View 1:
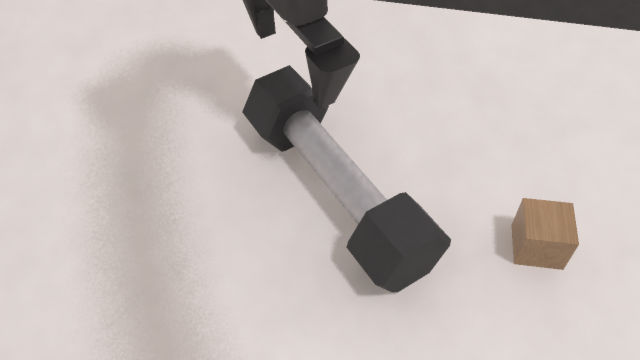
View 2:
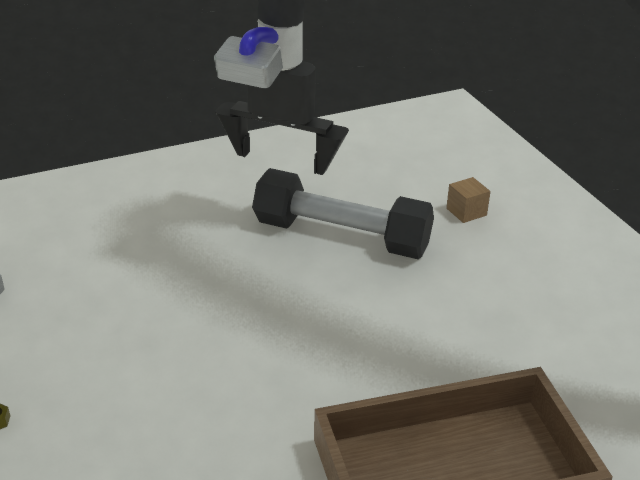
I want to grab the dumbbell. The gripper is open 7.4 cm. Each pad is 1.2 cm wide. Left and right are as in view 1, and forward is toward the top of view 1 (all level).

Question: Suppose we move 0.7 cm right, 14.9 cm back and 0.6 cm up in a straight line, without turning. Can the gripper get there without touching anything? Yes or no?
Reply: Yes
